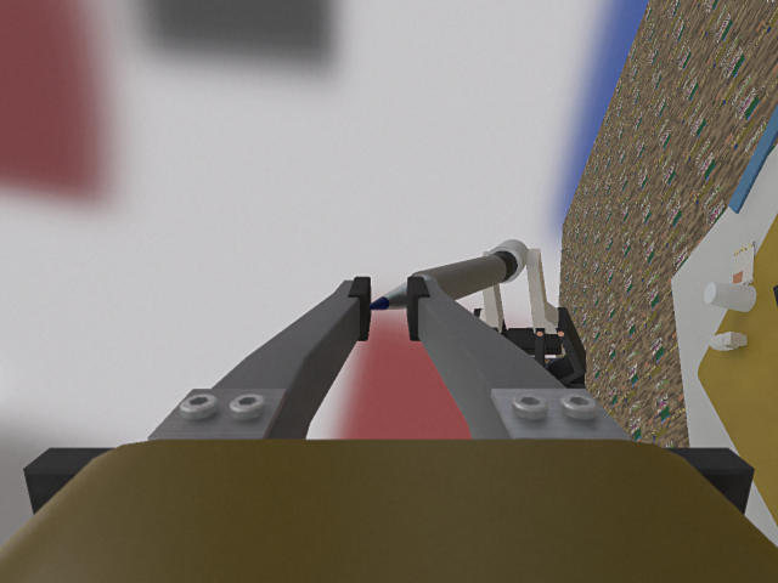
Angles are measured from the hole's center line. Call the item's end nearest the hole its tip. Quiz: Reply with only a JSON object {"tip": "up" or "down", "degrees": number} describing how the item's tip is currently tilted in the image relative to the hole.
{"tip": "down", "degrees": 2}
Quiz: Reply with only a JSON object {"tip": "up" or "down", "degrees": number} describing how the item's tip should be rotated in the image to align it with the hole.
{"tip": "up", "degrees": 2}
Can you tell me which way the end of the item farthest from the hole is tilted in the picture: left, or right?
Left
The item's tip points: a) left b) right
b
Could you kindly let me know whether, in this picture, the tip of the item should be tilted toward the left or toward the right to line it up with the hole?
The tip should be tilted toward the left.
